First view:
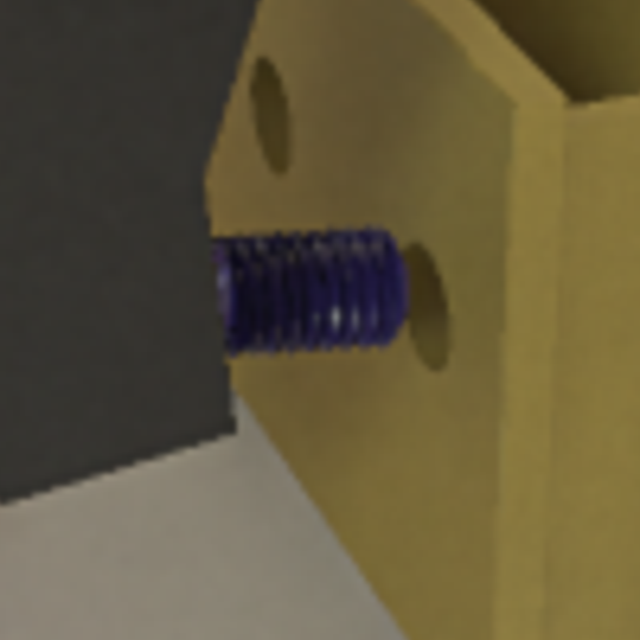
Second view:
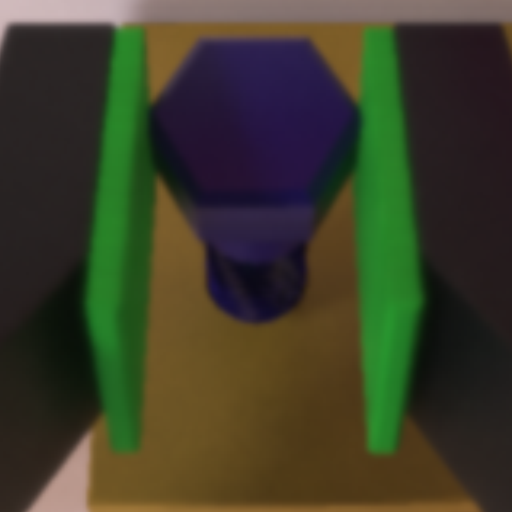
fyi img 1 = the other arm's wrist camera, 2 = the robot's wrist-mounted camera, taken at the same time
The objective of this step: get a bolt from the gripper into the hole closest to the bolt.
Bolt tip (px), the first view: (384, 286)
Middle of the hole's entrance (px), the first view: (425, 307)
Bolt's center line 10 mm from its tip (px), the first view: (269, 294)
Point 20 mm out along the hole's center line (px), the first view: (193, 352)
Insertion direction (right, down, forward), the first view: [0.94, -0.21, 0.27]
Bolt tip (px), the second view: (256, 280)
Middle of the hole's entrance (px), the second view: (256, 276)
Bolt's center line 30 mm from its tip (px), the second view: (254, 133)
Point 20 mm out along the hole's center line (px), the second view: (256, 163)
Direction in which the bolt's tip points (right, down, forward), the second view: [0.01, 0.54, 0.84]
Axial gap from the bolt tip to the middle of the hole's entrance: 3.6 mm
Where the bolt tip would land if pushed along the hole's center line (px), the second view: (256, 298)
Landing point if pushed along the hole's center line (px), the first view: (425, 278)

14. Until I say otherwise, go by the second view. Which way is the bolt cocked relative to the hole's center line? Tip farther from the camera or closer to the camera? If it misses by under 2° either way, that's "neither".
Farther

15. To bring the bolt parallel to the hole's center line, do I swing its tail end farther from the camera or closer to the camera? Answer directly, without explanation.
Farther

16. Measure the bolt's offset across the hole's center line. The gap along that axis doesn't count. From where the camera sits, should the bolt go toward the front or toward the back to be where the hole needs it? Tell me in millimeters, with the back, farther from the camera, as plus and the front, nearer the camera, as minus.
+2.6 mm

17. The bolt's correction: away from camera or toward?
Away from the camera.

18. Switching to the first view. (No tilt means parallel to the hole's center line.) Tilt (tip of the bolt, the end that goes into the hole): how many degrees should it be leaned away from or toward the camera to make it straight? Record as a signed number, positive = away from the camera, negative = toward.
-4°

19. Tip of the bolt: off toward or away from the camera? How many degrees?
Away, 4°
